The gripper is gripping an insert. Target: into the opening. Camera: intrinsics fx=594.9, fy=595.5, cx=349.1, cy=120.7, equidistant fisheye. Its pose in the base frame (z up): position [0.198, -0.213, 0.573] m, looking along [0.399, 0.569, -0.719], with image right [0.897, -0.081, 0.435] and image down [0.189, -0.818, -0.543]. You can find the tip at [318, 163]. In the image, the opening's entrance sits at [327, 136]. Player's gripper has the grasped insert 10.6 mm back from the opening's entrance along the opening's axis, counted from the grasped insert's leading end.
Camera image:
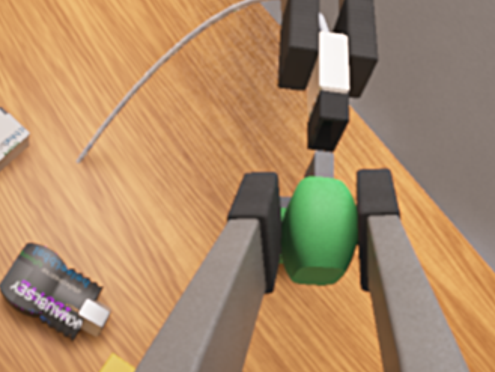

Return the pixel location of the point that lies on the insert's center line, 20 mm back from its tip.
[318, 224]

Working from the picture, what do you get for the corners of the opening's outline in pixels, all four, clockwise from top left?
[323, 119], [344, 122], [331, 150], [311, 148]

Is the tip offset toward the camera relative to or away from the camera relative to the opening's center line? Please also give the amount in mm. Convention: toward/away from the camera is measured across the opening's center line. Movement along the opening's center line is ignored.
toward, 1.1 mm

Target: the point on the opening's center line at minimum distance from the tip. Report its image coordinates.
[327, 165]

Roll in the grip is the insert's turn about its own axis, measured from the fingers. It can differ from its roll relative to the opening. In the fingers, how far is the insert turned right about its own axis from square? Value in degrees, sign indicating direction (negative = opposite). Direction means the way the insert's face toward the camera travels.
16

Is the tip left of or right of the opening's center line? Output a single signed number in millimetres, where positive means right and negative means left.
-2.9

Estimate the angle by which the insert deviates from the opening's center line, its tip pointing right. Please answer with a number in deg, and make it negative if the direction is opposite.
1

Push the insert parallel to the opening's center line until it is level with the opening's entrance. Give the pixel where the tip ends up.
[318, 134]

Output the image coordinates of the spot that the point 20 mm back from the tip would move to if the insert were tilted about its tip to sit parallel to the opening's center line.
[318, 223]

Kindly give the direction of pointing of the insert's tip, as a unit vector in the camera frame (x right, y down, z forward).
[-0.02, -0.85, 0.52]

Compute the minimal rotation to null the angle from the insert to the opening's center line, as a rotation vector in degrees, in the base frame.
[-2, 0, 0]

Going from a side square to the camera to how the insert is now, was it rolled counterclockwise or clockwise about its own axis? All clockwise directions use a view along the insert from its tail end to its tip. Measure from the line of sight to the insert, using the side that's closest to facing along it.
clockwise

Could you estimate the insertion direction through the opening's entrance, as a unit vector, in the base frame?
[0.03, 1.00, 0.05]

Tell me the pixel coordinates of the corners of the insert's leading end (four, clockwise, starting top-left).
[315, 150], [333, 152], [321, 175], [304, 173]

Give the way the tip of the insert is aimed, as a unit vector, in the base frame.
[0.03, 1.00, 0.08]

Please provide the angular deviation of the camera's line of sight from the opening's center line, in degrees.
58 degrees
